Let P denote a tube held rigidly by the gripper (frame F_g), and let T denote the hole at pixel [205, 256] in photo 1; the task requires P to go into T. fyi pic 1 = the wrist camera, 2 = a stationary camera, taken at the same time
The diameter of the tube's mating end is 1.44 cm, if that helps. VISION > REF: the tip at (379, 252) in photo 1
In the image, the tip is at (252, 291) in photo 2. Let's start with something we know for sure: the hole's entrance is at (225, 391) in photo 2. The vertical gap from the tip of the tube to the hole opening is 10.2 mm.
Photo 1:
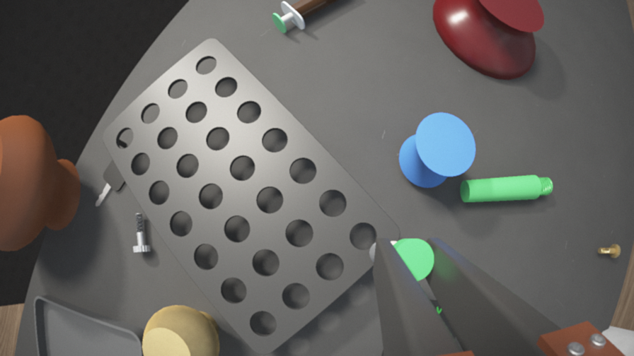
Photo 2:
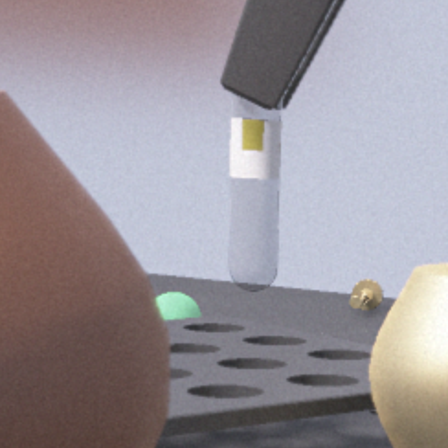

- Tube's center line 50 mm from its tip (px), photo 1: (401, 257)
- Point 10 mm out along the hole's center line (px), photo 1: (200, 257)
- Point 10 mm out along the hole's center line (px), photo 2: (225, 348)
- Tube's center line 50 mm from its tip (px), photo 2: (256, 119)
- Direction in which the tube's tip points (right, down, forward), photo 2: [-0.05, 0.98, 0.19]
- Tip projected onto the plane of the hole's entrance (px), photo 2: (252, 325)
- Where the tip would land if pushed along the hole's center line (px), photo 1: (375, 251)
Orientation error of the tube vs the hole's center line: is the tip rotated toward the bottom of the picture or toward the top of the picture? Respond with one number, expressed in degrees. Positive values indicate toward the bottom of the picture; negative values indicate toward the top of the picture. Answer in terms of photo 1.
-1
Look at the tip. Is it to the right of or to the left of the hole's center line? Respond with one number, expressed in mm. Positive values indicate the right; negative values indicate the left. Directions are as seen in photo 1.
+111.7
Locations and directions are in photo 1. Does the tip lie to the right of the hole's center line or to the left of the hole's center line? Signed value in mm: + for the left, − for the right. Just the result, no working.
-111.7
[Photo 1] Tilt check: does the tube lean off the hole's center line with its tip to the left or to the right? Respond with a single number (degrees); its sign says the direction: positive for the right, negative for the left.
-1
